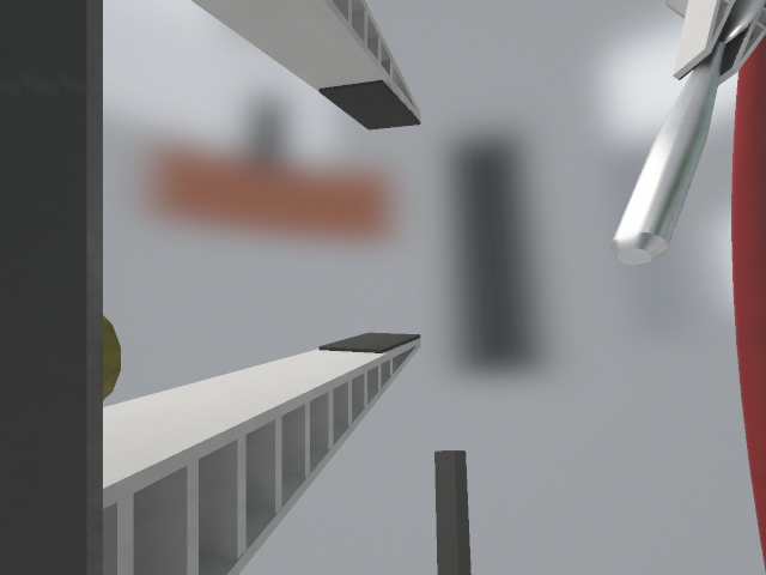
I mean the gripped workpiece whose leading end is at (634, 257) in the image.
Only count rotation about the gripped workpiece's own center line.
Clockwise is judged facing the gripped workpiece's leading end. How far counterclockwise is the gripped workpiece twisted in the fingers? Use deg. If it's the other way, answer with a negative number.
-15

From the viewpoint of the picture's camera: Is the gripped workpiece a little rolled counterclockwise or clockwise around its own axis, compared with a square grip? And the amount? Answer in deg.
15 deg clockwise

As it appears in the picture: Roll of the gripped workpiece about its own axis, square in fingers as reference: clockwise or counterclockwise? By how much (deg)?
15 deg clockwise
